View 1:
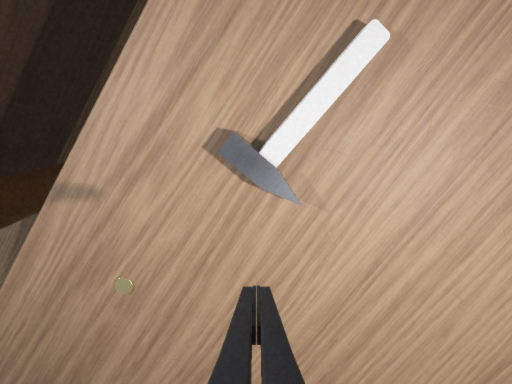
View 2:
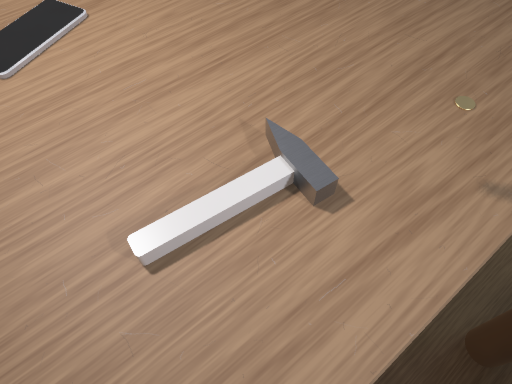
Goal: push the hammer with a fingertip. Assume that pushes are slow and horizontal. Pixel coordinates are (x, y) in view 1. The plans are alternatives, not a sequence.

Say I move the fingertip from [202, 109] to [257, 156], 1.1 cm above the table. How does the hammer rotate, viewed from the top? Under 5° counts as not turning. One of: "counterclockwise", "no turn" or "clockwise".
no turn

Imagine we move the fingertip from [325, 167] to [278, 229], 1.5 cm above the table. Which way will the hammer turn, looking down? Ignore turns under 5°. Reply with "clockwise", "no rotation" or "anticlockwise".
clockwise

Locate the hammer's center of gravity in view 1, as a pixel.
[262, 160]
